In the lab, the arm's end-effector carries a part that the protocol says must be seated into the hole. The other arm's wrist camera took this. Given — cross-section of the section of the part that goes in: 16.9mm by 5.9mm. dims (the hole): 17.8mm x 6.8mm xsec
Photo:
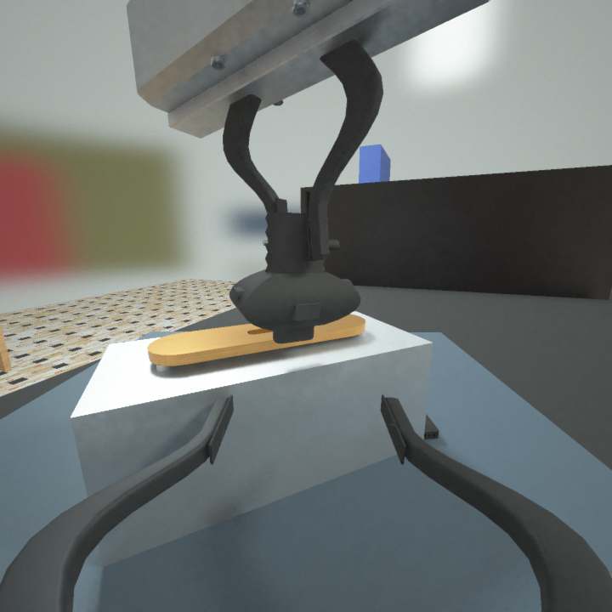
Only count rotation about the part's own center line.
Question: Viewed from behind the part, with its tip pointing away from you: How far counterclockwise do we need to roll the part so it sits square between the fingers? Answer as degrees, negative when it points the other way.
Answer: 30.4
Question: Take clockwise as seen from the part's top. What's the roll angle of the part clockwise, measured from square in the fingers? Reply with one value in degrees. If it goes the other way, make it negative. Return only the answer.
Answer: 30.4
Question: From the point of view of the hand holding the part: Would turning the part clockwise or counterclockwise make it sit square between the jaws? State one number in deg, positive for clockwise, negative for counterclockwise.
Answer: -30.4
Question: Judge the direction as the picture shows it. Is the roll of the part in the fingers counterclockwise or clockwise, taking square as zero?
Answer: Clockwise
